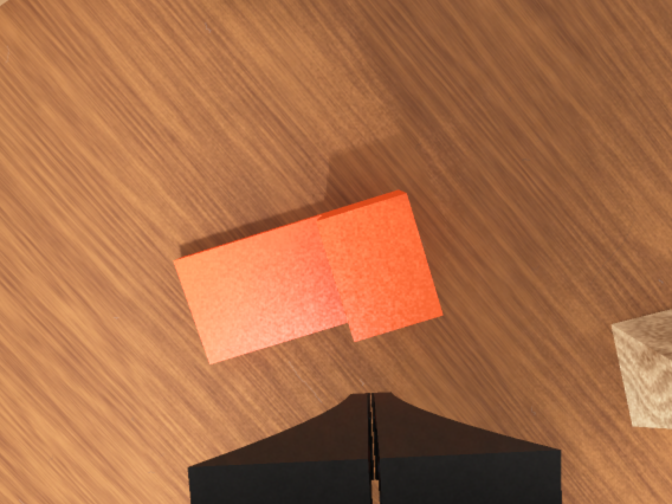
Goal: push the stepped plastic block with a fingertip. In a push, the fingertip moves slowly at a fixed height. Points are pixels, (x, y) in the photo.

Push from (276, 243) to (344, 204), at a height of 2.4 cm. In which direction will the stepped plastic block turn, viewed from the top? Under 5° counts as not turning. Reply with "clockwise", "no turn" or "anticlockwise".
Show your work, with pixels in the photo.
In the photo, it goes mostly right.
The center of mass is at (340, 269).
The push's line passes above the center of mass.
Pushing right, above the center of mass, turns it clockwise.
Answer: clockwise
